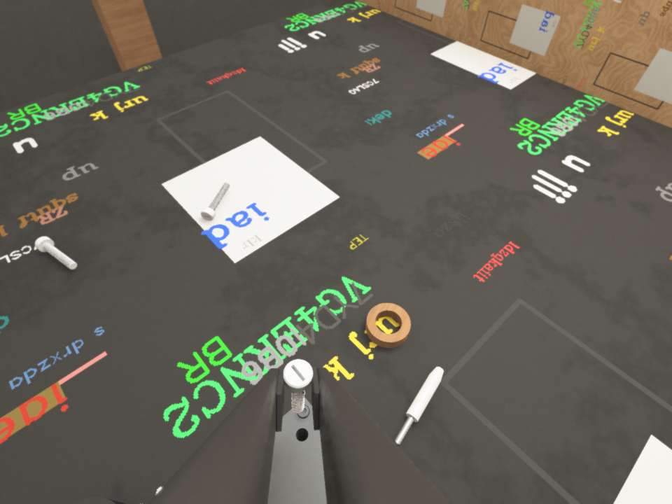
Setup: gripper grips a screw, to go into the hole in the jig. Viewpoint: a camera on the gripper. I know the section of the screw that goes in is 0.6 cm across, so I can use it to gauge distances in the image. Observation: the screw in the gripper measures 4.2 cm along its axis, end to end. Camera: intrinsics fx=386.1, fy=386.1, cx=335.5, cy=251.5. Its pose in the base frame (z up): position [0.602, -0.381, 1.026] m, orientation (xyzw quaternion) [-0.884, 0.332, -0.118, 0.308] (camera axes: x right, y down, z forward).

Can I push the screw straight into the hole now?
No. Swing the screw's tail end 4° left, pivoting on its lower end. Move the screw 5 mm toward the bottom of the picture. Then slide it straight in.

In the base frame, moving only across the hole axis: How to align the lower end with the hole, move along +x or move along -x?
-x

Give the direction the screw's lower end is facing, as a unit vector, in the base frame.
[-0.06, 0.04, -1.00]

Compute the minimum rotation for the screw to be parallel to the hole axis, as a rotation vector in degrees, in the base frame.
[-3, -3, 0]

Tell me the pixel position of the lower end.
(297,406)

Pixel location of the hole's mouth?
(302,434)

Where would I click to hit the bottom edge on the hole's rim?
(301,441)

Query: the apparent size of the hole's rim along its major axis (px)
14 px

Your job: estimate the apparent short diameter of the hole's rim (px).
12 px

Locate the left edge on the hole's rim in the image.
(295,434)

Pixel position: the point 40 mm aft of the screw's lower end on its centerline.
(298,374)

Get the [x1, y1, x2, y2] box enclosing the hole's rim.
[295, 428, 308, 441]

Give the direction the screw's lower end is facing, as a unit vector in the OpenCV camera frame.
[-0.08, 0.63, 0.78]

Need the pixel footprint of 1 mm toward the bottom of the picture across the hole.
2.1

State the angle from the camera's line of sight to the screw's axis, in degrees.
17°

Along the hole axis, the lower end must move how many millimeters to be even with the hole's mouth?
Unclear when looking along the axis: probably 13 to 36 mm. A look from the side would settle it.

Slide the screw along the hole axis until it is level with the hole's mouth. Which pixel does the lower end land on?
(302,424)
